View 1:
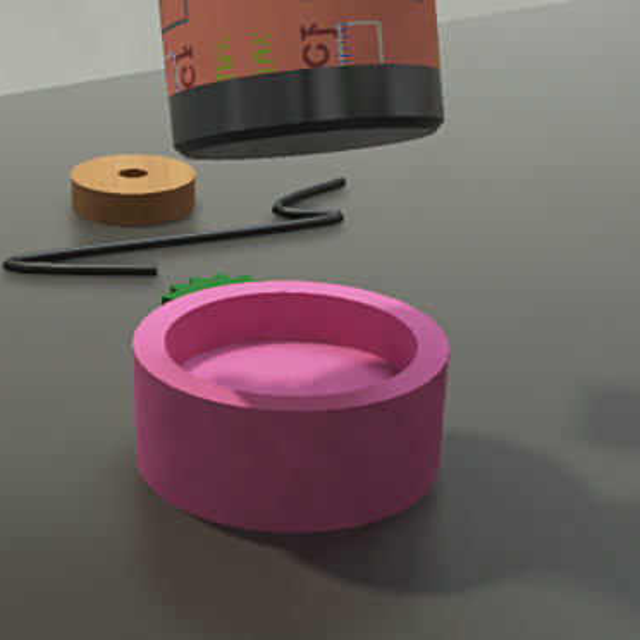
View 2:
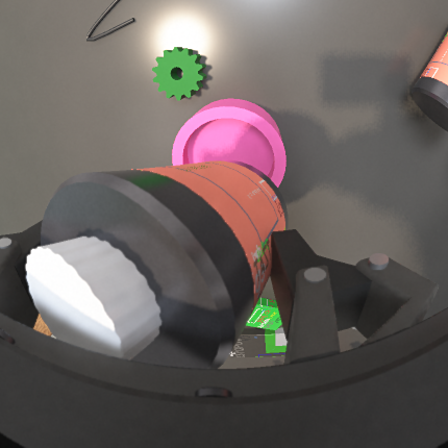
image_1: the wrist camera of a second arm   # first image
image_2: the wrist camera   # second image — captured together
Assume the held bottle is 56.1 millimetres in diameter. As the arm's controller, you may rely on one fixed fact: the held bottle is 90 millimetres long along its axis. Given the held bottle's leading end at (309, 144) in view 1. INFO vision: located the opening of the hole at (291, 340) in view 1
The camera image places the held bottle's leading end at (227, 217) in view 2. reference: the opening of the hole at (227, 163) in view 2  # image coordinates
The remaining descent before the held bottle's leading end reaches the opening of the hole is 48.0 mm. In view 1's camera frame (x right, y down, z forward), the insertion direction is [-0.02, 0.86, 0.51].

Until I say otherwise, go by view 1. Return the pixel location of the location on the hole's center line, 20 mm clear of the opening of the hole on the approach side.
(293, 257)

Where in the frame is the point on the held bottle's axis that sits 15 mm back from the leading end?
(302, 70)

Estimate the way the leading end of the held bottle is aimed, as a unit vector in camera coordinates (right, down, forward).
[0.09, 0.98, 0.15]

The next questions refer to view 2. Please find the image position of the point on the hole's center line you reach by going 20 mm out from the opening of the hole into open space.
(223, 177)

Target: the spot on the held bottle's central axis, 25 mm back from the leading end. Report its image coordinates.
(205, 234)

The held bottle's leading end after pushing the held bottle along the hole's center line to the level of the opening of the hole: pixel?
(236, 174)

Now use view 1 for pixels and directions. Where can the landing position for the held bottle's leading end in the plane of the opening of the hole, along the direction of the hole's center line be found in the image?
(303, 357)

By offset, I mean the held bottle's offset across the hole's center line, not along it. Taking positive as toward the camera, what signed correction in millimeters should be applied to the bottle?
-9.1 mm

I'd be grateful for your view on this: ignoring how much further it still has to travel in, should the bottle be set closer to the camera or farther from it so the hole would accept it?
farther

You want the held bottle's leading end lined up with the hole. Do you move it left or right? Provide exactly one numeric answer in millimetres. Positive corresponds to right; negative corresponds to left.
-2.8

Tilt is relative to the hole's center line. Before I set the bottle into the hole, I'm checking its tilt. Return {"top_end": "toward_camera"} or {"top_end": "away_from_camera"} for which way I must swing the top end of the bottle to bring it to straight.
{"top_end": "toward_camera"}

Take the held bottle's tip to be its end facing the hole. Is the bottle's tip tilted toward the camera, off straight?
Yes.

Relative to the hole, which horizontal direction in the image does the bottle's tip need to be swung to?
Left

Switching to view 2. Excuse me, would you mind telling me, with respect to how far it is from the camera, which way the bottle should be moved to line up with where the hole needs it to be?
Nearer the camera

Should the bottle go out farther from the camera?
No
